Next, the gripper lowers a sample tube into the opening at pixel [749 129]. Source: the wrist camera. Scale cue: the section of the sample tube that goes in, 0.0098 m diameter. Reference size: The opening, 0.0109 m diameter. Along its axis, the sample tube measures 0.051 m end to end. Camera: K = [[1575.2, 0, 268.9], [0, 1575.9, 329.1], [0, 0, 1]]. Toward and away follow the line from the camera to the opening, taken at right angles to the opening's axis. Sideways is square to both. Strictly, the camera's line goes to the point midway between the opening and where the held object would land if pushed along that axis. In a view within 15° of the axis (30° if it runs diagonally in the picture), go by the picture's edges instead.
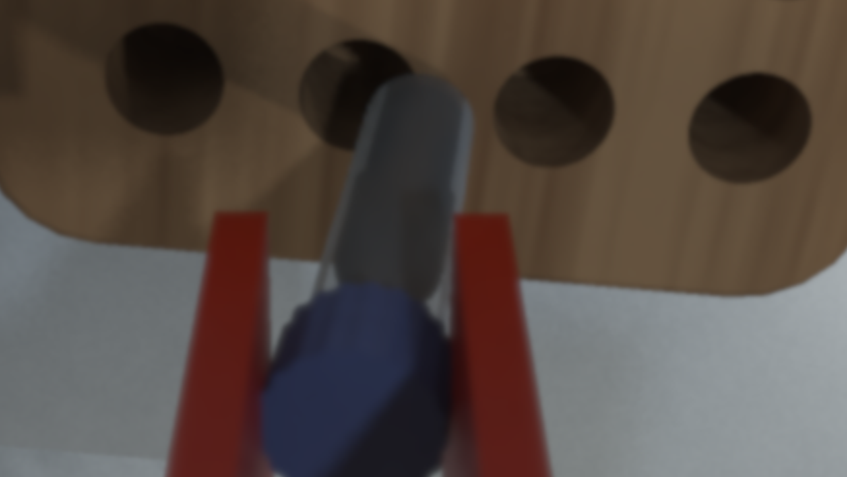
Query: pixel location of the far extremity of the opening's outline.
(761, 181)
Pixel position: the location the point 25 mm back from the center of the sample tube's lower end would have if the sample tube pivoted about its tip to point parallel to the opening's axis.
(429, 251)
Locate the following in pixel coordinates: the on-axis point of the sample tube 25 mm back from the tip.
(392, 246)
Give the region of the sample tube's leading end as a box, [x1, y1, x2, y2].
[371, 75, 469, 165]
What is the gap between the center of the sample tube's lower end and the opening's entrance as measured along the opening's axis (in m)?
0.0006
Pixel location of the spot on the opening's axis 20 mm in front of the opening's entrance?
(801, 231)
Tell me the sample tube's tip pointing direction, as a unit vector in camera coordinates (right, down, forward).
[0.17, -0.50, 0.85]
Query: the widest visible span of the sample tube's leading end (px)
97
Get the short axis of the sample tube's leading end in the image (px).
90
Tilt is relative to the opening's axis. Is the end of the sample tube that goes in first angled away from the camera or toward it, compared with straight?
away
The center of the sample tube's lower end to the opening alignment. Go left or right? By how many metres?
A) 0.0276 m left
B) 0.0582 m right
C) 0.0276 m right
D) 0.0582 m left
C
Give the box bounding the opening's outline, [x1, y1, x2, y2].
[687, 72, 811, 184]
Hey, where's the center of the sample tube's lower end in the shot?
(420, 121)
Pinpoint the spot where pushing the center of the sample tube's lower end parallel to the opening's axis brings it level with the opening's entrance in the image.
(420, 118)
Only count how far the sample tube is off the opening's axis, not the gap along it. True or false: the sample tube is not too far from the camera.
True
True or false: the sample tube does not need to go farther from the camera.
False
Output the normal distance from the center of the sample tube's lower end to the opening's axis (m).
0.0296
